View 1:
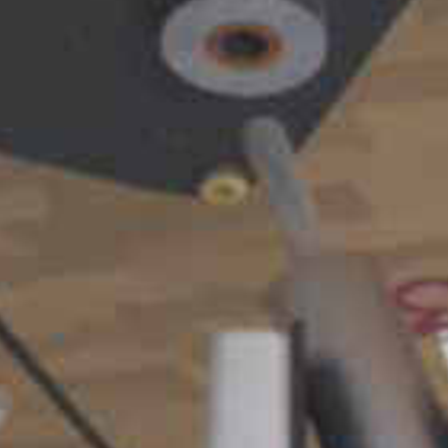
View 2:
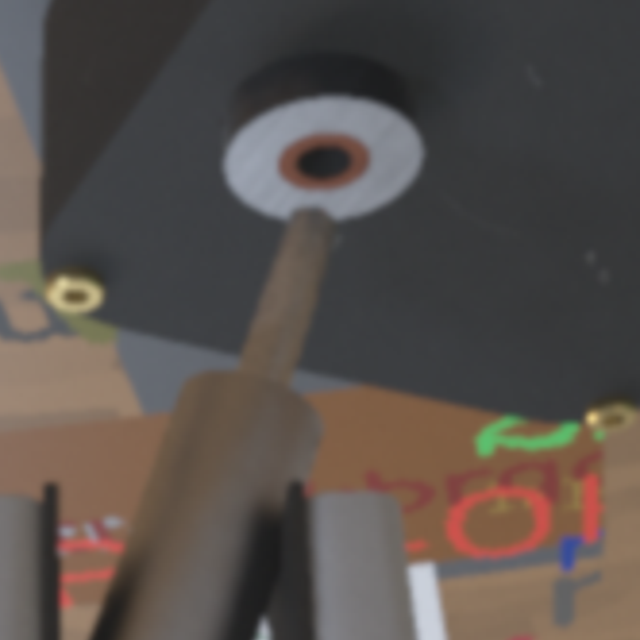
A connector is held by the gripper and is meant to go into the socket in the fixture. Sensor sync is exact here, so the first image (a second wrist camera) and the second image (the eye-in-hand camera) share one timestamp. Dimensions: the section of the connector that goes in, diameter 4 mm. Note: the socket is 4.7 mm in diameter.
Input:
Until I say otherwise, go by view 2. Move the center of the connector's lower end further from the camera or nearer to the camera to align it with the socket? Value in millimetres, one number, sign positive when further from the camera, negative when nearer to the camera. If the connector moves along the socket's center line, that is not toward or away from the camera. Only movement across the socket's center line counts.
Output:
3.0
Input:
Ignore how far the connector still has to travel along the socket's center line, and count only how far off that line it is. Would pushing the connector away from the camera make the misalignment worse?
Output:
No
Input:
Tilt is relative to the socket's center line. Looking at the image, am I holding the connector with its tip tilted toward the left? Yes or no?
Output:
No
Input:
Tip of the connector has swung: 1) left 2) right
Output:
2
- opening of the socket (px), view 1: (244, 45)
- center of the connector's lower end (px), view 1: (259, 127)
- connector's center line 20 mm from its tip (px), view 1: (329, 303)
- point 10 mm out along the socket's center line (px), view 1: (240, 131)
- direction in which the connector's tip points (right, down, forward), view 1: [-0.33, -0.69, 0.64]
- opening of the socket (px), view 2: (324, 162)
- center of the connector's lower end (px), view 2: (315, 217)
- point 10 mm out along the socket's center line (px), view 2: (334, 264)
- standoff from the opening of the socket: 7.6 mm
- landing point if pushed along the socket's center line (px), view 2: (308, 140)
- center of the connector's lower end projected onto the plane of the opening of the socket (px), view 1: (261, 63)
